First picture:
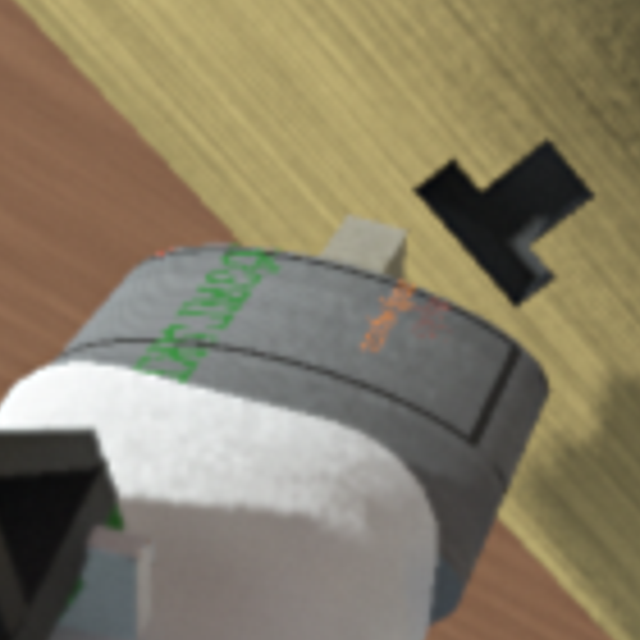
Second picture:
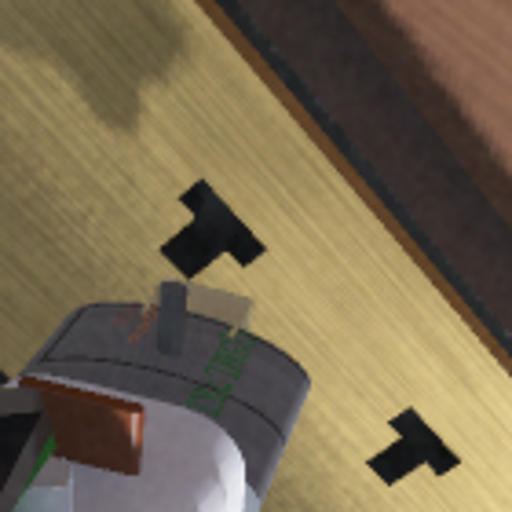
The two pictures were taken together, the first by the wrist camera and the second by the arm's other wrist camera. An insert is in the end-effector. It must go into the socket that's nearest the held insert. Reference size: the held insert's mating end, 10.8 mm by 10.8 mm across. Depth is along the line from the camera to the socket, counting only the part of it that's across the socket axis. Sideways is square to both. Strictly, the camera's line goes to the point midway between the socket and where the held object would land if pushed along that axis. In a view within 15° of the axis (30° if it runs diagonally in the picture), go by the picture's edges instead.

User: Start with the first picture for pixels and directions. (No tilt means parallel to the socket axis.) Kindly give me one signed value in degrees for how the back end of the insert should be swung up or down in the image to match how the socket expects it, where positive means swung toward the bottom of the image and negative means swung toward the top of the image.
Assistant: -2°
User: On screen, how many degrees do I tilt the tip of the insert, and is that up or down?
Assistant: 2°, down
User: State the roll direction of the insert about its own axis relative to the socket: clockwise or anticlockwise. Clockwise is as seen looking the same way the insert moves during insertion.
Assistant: anticlockwise
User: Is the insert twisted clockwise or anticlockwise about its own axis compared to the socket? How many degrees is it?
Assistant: anticlockwise, 39°
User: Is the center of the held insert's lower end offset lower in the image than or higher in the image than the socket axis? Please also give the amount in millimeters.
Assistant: higher, 2.0 mm
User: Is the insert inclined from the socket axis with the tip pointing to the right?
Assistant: no
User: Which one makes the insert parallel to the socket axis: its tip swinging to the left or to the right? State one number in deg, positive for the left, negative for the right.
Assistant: -2
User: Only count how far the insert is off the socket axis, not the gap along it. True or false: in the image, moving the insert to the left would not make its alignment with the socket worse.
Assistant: False
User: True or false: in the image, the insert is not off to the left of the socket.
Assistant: False
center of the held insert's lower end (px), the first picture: (374, 288)
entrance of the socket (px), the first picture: (517, 209)
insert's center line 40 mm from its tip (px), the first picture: (198, 567)
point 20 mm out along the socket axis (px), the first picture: (453, 303)
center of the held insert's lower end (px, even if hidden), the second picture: (207, 325)
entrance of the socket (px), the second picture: (204, 240)
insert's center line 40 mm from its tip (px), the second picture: (106, 492)
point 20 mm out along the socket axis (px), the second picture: (169, 302)
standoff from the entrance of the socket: 22.4 mm
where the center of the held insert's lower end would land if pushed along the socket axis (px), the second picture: (242, 253)
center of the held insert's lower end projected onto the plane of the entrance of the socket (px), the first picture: (454, 184)
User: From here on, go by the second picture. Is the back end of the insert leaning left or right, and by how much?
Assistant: Left, 2°
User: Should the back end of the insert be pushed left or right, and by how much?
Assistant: Right, 2°
